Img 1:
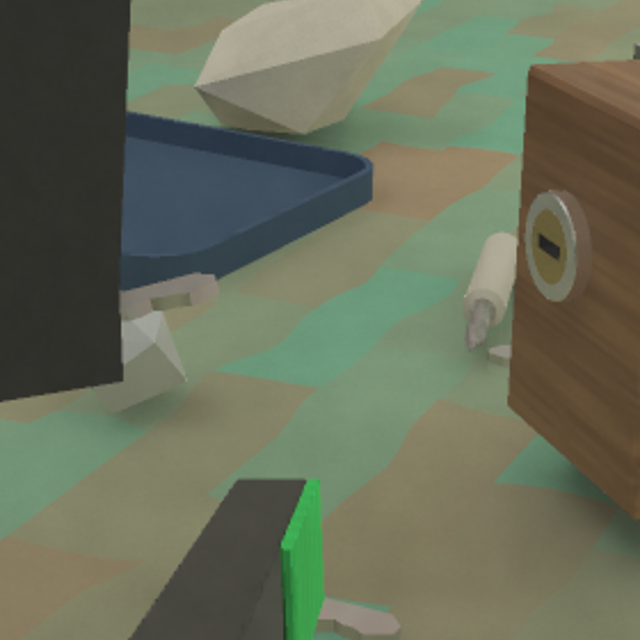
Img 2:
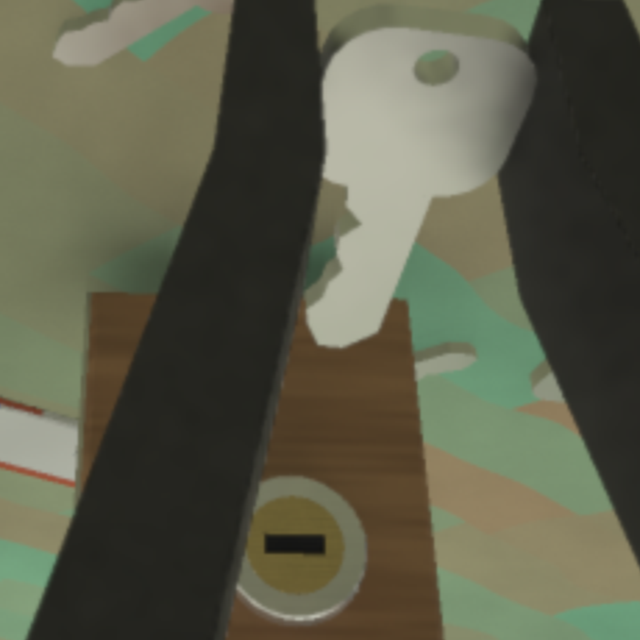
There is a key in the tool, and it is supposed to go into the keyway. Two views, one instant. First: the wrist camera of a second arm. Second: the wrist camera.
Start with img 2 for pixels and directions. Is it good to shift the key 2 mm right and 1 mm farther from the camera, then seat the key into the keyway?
Not yet. Swing the key's back end 5 deg left and 15 deg closer to the camera, pivoting on its tip. Then make that move, and slide it straight in.
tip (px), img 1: (217, 284)
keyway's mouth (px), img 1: (548, 247)
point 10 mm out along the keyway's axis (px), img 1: (502, 251)
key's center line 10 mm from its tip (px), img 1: (160, 298)
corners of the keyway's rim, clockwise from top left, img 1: (538, 232), (560, 247), (559, 261), (537, 247)
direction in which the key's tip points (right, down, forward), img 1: [0.94, -0.26, 0.23]
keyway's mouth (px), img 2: (294, 544)
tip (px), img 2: (329, 336)
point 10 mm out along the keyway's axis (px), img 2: (300, 520)
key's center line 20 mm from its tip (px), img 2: (378, 203)
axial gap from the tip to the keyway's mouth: 67 mm
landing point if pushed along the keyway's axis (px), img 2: (280, 546)
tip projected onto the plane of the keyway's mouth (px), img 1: (554, 248)
